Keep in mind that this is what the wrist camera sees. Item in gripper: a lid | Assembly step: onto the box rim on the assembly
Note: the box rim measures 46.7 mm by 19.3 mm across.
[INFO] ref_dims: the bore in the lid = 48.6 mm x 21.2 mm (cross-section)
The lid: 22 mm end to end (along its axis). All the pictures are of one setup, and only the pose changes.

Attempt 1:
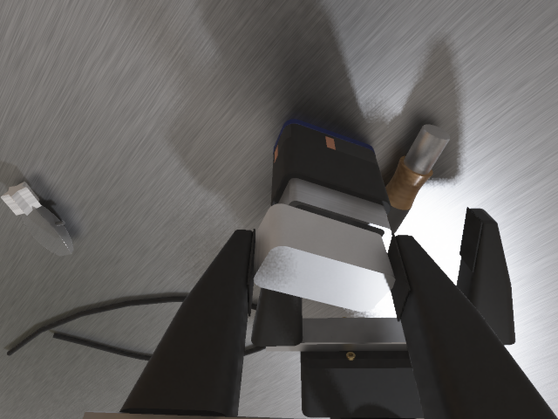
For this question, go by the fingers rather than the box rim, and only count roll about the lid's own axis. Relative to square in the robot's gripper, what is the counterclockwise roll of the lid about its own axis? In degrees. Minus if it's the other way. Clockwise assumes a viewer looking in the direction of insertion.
-22
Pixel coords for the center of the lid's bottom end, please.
[319, 238]
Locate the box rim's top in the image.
[334, 231]
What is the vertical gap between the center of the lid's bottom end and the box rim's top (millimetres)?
7 mm

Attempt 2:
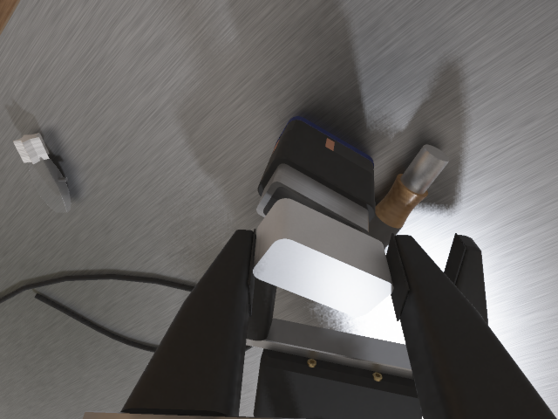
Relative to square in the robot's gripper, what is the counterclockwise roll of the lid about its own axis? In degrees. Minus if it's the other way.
-29
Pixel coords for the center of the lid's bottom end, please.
[320, 238]
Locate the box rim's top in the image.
[312, 222]
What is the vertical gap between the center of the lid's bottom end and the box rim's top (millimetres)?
8 mm

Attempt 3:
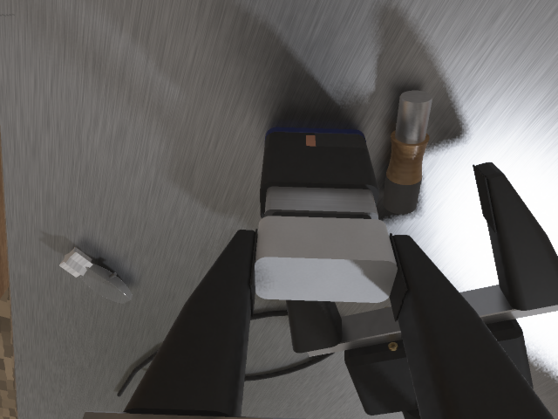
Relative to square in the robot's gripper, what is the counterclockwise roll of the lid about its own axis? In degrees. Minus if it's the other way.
0
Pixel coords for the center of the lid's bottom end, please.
[320, 238]
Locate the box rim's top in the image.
[320, 228]
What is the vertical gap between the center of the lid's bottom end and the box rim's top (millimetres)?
6 mm

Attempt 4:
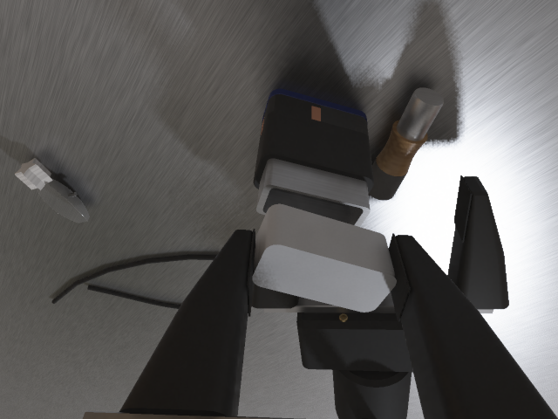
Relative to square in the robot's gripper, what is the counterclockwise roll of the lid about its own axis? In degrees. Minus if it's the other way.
-18
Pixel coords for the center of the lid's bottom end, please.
[320, 238]
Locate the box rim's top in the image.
[312, 210]
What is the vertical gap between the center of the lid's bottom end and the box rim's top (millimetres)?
14 mm

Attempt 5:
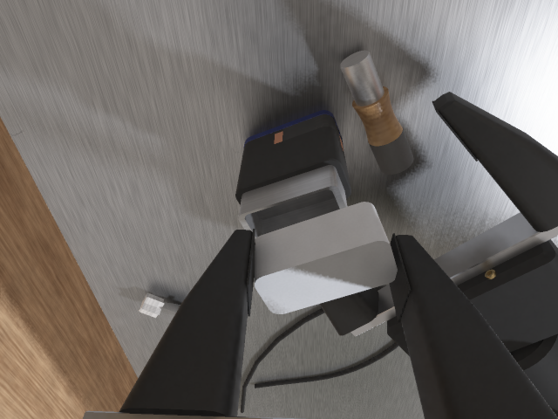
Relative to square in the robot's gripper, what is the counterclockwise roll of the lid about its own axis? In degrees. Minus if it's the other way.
22
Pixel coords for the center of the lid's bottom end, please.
[318, 239]
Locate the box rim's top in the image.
[292, 216]
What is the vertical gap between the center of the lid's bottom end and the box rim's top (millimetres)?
16 mm

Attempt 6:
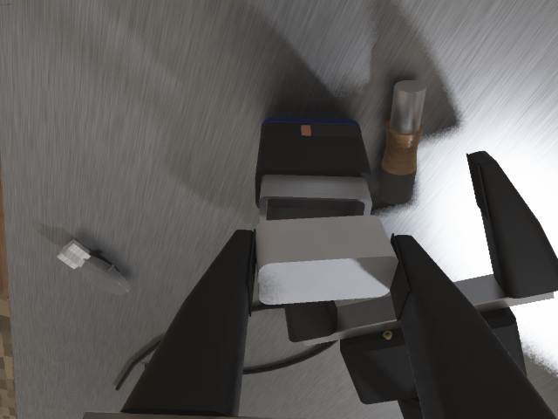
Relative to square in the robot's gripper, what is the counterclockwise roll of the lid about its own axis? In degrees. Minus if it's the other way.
0
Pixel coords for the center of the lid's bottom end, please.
[317, 238]
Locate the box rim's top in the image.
[314, 215]
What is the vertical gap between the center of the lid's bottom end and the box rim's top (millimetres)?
11 mm

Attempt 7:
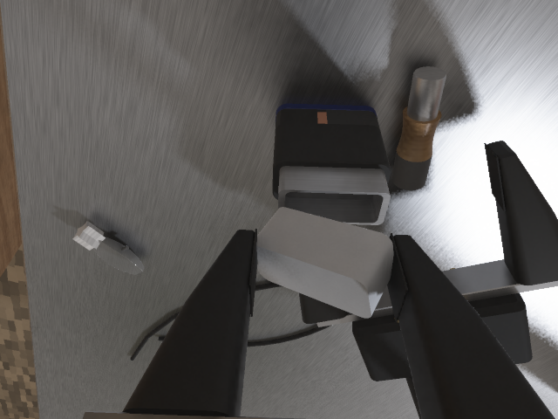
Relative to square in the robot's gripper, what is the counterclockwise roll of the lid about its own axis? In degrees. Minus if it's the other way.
17
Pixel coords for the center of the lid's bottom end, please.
[333, 238]
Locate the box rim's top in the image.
[332, 208]
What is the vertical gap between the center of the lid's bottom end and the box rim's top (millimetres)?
15 mm

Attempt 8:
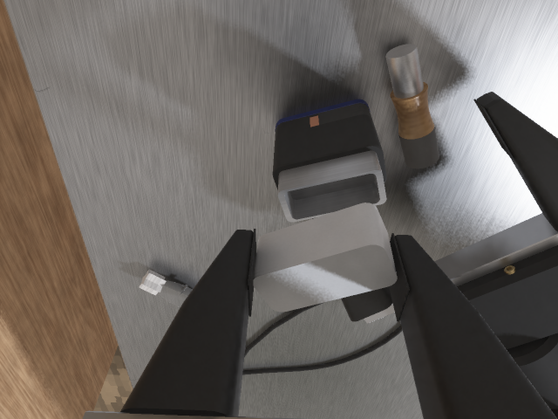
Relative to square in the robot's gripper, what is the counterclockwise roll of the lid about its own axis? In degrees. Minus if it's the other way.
27
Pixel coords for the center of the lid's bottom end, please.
[321, 238]
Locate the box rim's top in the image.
[332, 197]
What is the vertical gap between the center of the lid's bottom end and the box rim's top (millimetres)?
24 mm
